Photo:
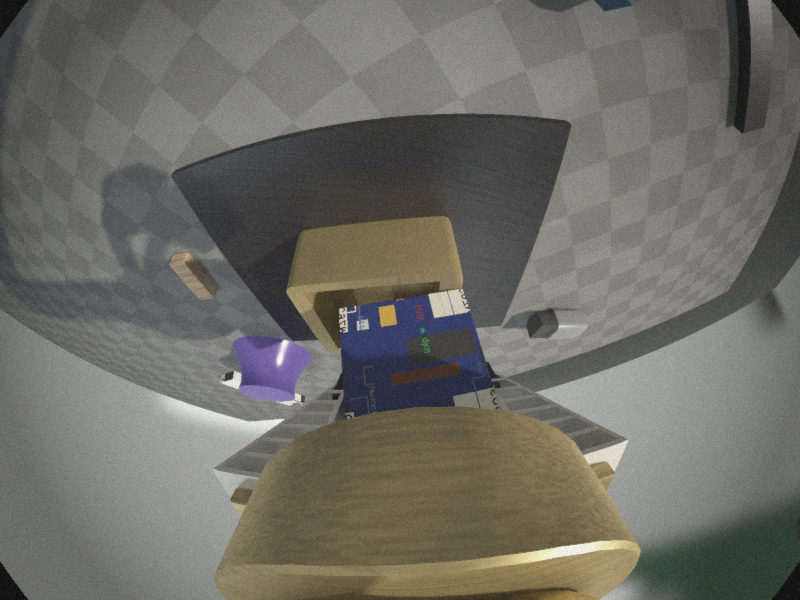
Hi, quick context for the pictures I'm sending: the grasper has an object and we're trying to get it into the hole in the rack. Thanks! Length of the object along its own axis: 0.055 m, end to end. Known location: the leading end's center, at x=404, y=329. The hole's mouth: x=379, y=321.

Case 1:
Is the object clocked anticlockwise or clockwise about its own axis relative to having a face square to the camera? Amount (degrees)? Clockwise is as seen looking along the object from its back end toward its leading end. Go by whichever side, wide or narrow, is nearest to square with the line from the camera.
clockwise, 2°
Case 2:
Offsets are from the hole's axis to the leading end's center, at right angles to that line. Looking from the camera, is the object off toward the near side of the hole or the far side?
Far side
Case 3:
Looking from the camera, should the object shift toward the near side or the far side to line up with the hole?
Near side
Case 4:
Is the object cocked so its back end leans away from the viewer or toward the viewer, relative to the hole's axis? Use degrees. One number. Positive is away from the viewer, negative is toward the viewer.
-3
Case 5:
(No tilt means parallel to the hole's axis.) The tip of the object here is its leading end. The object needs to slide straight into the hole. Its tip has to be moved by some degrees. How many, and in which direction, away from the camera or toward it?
3 degrees, toward the camera.
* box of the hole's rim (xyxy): [304, 281, 439, 348]
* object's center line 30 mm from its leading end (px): x=414, y=385
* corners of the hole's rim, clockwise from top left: x=304, y=293, x=439, y=281, x=436, y=341, x=337, y=348
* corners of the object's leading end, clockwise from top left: x=341, y=308, x=460, y=288, x=451, y=344, x=362, y=359
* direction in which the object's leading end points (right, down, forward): [-0.14, -0.79, 0.59]
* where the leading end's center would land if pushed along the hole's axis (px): x=404, y=322
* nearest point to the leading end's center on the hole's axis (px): x=379, y=328
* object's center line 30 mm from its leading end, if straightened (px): x=408, y=387
